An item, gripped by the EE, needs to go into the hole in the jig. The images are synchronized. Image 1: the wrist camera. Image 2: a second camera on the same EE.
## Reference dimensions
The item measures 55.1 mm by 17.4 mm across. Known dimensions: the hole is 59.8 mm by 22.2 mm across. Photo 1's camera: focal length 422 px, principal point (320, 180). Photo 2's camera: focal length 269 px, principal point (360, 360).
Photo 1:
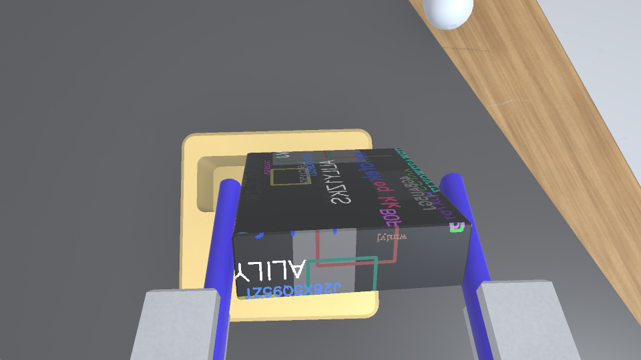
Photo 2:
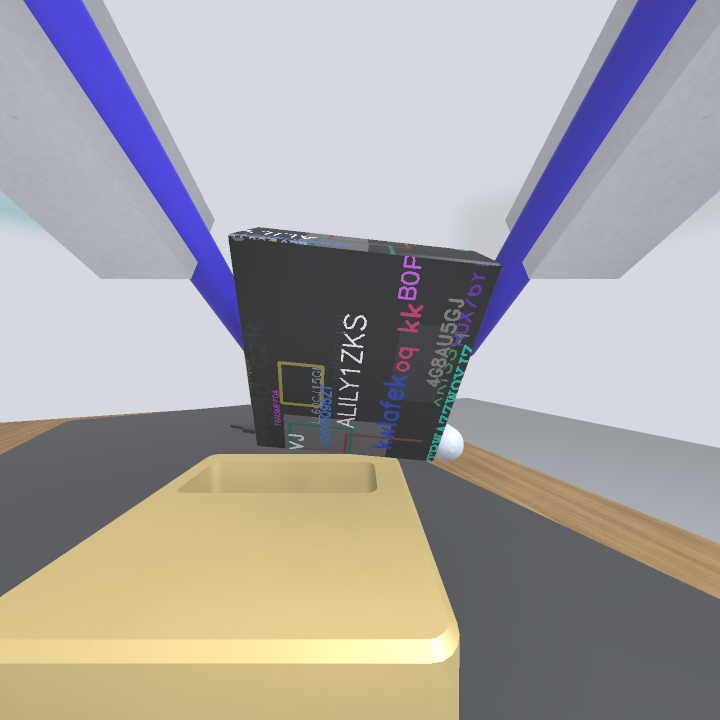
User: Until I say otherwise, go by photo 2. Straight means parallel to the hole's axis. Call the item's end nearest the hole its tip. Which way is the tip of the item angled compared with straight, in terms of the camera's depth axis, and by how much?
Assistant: Away from the camera, 30°
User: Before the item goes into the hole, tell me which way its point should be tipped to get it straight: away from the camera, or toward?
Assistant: Toward
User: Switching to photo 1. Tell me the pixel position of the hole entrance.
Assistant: (272, 182)
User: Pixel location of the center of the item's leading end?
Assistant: (325, 173)
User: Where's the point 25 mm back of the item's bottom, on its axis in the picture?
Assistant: (334, 201)
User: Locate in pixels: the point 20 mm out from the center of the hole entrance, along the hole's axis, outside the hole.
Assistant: (266, 174)
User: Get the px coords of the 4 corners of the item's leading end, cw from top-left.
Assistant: (247, 153), (399, 148), (396, 191), (250, 197)
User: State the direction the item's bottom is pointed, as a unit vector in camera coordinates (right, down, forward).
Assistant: [-0.11, -0.36, 0.93]
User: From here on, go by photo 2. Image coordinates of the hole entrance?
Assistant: (285, 475)
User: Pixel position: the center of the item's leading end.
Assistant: (347, 433)
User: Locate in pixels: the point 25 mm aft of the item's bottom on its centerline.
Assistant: (354, 371)
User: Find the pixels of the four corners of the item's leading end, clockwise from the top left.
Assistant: (273, 409), (423, 423), (432, 461), (257, 445)
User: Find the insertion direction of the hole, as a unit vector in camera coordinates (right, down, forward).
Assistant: [0.00, 1.00, 0.02]
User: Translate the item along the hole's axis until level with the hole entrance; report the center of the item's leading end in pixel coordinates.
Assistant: (347, 474)
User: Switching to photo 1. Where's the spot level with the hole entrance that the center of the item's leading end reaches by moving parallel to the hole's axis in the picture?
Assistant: (324, 178)
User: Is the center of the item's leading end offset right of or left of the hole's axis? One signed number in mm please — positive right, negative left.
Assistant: 20.5
